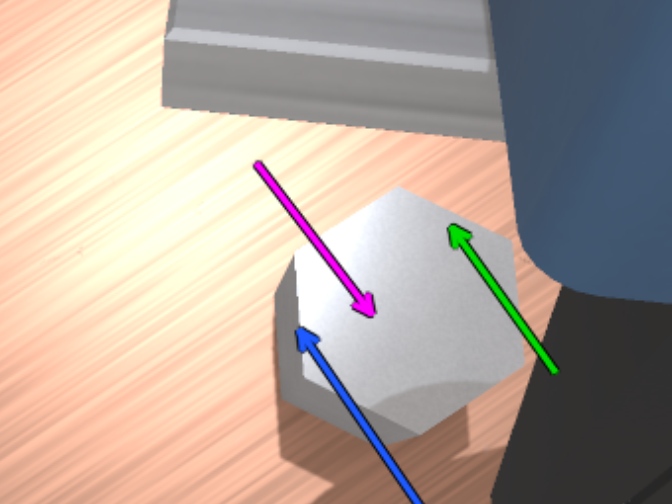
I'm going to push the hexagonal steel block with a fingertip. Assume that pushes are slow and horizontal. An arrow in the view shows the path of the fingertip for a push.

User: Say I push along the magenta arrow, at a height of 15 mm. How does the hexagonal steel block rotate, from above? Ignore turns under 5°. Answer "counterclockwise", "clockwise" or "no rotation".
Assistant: no rotation

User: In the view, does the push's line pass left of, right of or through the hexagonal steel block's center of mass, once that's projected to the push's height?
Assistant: Through it

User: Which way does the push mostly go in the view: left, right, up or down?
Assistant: down

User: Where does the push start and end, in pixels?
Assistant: From (257, 164) to (371, 313)
